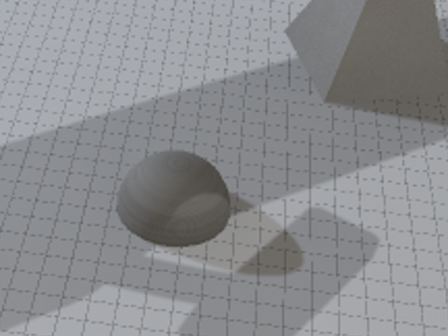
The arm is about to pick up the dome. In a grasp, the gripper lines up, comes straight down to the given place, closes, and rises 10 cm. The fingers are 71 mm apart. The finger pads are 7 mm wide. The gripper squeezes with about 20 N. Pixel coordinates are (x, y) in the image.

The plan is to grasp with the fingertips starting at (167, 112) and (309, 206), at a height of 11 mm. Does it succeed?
No
